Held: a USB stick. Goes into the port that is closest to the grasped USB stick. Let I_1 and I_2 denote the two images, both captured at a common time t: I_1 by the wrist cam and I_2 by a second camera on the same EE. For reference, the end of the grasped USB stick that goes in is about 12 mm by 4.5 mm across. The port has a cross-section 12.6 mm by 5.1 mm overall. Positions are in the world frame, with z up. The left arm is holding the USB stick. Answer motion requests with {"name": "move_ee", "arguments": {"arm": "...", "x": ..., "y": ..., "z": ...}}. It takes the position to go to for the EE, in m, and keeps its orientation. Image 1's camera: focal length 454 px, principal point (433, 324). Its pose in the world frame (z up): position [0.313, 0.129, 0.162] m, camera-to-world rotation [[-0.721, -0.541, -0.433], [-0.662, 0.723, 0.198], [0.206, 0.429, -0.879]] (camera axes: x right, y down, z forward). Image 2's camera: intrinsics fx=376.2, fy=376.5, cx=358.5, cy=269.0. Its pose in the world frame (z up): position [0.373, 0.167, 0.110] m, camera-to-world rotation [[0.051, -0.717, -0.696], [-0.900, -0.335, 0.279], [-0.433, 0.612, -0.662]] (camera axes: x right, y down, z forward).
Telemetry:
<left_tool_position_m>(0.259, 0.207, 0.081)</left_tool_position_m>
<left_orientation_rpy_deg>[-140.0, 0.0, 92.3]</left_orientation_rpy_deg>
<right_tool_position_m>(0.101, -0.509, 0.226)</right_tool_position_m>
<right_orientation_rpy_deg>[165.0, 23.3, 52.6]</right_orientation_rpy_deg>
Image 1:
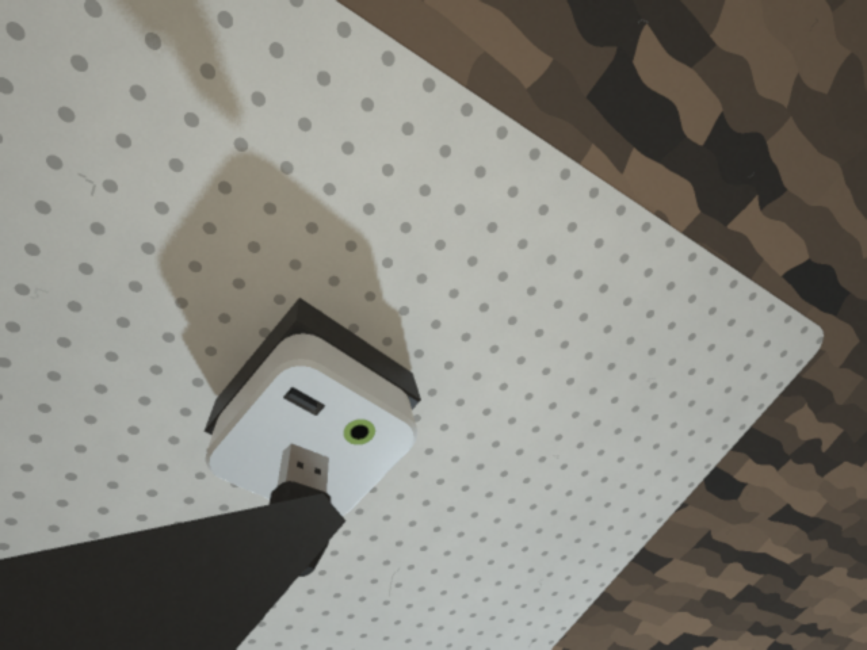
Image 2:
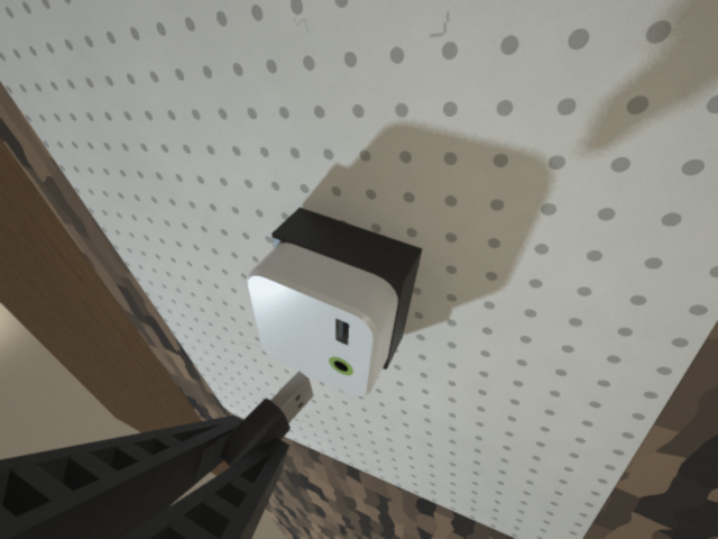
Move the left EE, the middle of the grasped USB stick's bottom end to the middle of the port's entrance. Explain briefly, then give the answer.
Now at (0.259, 0.207, 0.081)
Move by (0.003, -0.002, -0.021)
x: 0.259 + 0.003 = 0.262
y: 0.207 - 0.002 = 0.205
z: 0.081 - 0.021 = 0.060
So: {"name": "move_ee", "arguments": {"arm": "left", "x": 0.262, "y": 0.205, "z": 0.060}}
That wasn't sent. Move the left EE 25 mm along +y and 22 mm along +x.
{"name": "move_ee", "arguments": {"arm": "left", "x": 0.281, "y": 0.232, "z": 0.081}}
